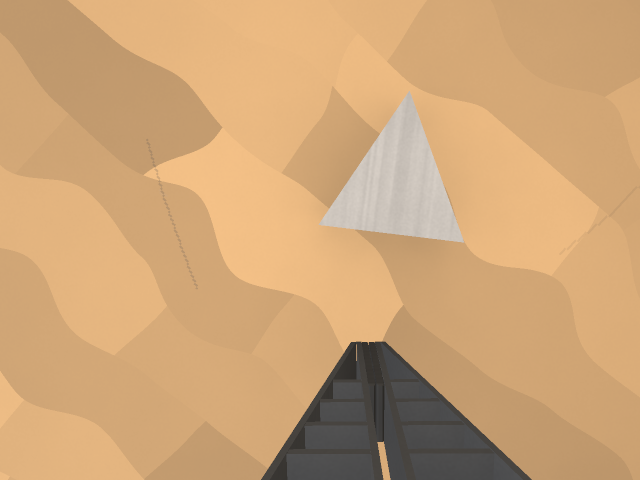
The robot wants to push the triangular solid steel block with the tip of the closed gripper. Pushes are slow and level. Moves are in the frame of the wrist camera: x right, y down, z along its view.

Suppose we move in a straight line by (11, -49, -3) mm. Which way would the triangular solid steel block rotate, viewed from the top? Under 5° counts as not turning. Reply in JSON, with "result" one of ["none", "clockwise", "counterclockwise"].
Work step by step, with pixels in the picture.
The push goes from (368, 366) to (406, 202).
In the picture, it goes mostly up.
The center of mass is at (392, 188).
The push's line passes right of the center of mass.
Pushing up, right of the center of mass, turns it counterclockwise.
Answer: {"result": "counterclockwise"}
